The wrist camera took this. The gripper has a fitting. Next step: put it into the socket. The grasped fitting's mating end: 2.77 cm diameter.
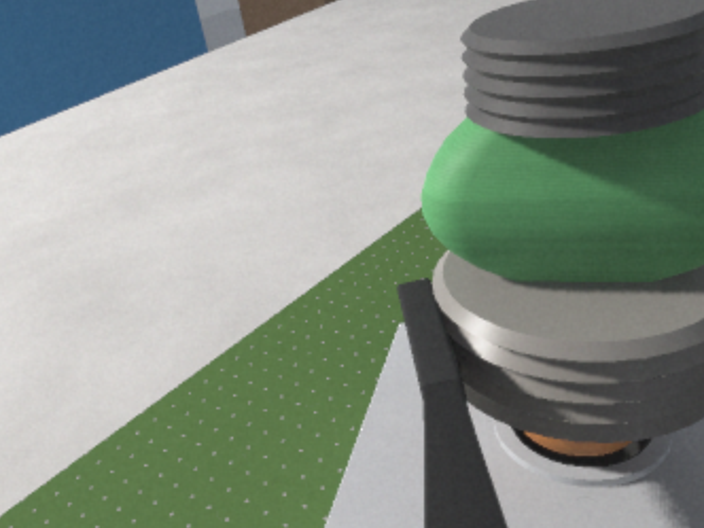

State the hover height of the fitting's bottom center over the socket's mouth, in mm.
4.6 mm
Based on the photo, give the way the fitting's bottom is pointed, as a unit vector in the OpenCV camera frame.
[0.18, 0.85, 0.50]
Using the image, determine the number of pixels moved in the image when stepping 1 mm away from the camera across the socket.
2.9
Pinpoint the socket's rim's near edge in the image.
[578, 463]
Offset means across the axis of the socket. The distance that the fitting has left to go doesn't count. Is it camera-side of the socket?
Yes.
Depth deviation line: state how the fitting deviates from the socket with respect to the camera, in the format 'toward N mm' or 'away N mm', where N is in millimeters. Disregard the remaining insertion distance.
toward 3.9 mm
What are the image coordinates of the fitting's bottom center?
[576, 413]
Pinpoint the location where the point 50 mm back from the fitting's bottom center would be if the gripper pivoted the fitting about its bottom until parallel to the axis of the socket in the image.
[579, 212]
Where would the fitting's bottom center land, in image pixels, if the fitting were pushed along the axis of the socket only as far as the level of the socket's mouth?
[576, 428]
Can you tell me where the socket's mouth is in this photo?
[579, 417]
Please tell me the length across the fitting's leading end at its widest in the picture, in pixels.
126 px
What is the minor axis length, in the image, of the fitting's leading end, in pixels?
78 px
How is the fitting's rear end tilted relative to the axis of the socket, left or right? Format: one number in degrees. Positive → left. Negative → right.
0
